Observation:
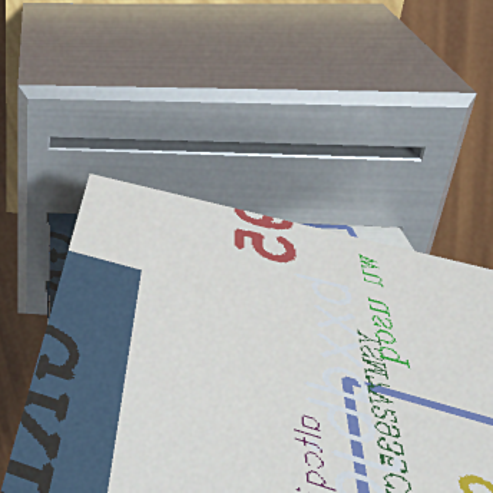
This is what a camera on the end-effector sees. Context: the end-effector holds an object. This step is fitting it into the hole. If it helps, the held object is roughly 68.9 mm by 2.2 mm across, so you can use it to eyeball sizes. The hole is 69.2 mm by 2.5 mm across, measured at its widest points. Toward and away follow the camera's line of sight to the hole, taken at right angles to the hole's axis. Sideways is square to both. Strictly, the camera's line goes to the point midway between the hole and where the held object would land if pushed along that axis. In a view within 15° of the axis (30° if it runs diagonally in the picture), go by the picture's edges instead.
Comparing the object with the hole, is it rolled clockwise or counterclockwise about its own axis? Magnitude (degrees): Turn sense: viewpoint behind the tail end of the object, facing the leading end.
clockwise, 6 degrees

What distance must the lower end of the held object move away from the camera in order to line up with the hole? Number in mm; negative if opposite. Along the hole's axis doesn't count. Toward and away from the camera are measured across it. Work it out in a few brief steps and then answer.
Leading end at (290, 226), hole at (229, 148)
Gap along the axis ≈ 21.3 mm
Pushed straight in, it lands at (259, 157)
Its miss has a component of 18.8 px away from the camera
Scale that way ≈ 4.34 px/mm
Offset = 18.8 / 4.34 = 4.3 mm
Final answer: -4.3

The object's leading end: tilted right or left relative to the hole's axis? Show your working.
Leading end at (290, 226)
30 mm back along its center line: (303, 360)
If it were straight, that would be at (353, 364)
The difference has a component of 44.9 px left
At about 7.78 px/mm, that's 44.9 / 7.78 = 5.8 mm
Its tail end leans asin(5.8 / 30) = 11° that way, so its leading end points right
Final answer: right
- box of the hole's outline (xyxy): [52, 137, 420, 159]
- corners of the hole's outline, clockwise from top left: (52, 137), (420, 148), (417, 159), (52, 148)
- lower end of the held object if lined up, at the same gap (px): (256, 215)
